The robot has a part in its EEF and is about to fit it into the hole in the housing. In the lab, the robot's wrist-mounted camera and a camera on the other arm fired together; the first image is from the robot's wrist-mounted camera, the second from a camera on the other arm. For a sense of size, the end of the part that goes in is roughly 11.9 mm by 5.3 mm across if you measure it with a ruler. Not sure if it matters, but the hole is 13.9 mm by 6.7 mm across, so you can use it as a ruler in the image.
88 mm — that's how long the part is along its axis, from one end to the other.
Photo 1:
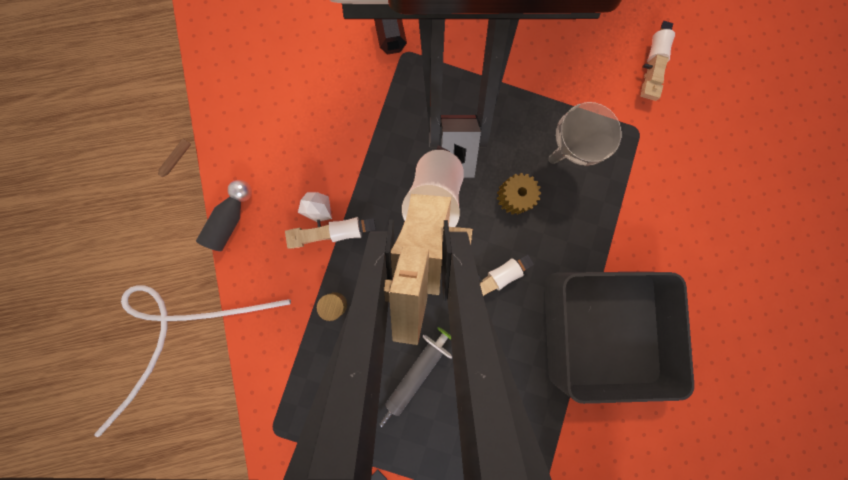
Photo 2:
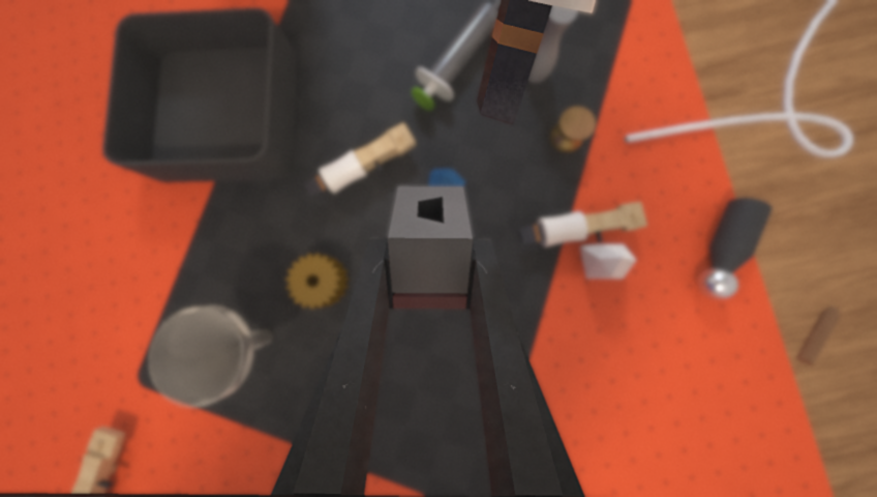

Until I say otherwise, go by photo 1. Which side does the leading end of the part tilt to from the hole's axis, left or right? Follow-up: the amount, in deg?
8° right
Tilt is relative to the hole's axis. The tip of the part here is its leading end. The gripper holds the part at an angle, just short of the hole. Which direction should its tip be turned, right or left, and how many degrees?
Left, 8 degrees
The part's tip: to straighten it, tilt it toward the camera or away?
Toward, by 6°.
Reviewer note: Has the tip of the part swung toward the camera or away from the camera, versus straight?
The tip has swung 6° away from the camera.
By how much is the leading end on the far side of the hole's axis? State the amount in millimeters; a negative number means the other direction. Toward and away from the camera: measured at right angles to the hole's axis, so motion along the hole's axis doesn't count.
-14.7
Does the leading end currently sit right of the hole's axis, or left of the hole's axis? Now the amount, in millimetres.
7.7 mm left
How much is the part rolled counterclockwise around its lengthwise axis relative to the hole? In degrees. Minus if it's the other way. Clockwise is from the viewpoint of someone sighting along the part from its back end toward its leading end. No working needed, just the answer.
0
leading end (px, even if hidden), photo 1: [443, 158]
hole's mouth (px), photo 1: [459, 155]
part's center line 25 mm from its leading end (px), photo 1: [436, 185]
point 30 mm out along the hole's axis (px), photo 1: [465, 187]
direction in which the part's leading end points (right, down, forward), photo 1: [0.17, -0.62, 0.77]
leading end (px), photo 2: [492, 111]
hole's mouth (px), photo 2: [430, 208]
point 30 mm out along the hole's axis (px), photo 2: [431, 77]
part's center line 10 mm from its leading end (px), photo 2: [510, 45]
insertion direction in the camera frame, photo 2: [-0.01, 0.80, 0.60]
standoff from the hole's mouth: 26.7 mm
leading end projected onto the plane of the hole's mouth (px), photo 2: [478, 237]
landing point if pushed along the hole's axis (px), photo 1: [440, 132]
